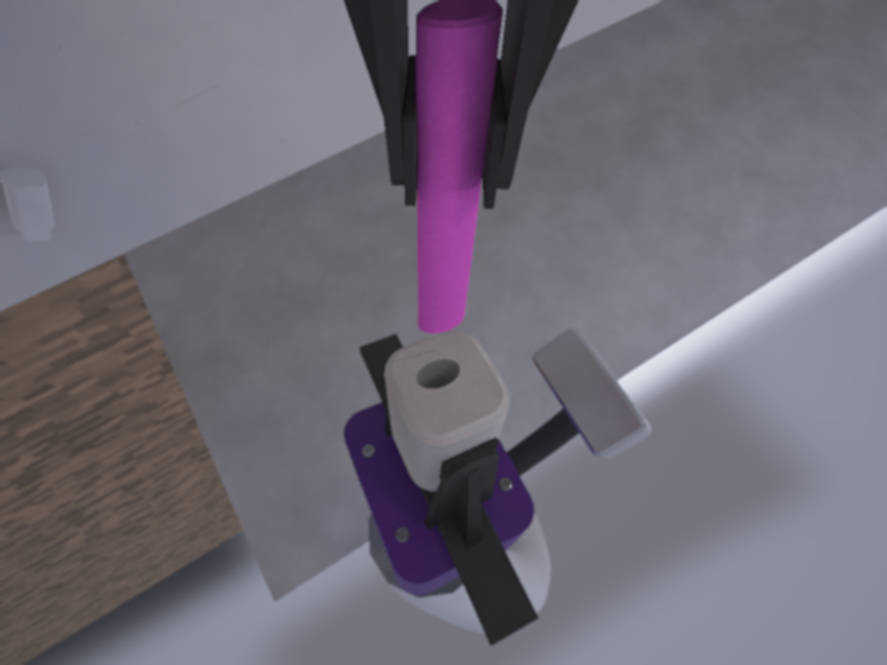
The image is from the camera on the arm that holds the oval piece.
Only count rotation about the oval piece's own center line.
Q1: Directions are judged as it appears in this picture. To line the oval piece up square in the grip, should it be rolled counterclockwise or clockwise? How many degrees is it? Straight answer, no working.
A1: 26.6° clockwise
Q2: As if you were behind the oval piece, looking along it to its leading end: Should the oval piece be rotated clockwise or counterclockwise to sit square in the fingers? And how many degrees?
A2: 26.6° clockwise
